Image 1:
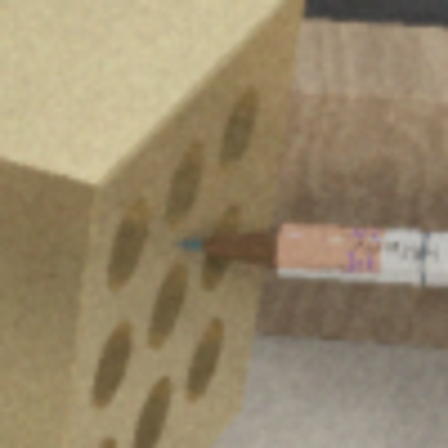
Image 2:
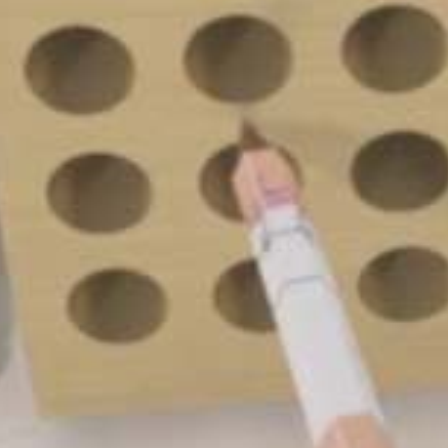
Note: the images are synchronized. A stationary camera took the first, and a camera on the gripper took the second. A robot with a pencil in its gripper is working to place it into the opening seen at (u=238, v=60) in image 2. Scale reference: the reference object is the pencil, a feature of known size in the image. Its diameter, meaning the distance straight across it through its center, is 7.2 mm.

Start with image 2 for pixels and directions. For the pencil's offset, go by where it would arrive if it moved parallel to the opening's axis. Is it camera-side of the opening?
No.

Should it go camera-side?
Yes.

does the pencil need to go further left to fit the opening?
yes

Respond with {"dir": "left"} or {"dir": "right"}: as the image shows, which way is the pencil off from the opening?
{"dir": "right"}

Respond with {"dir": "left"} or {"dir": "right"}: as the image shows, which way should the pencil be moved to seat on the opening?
{"dir": "left"}

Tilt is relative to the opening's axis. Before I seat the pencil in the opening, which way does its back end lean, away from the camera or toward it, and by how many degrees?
Toward the camera, by 10 degrees.

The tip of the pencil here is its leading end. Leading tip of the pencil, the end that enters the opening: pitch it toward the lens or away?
Toward the lens

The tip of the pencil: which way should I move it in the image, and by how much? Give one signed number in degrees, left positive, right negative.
-9°

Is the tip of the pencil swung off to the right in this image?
No.
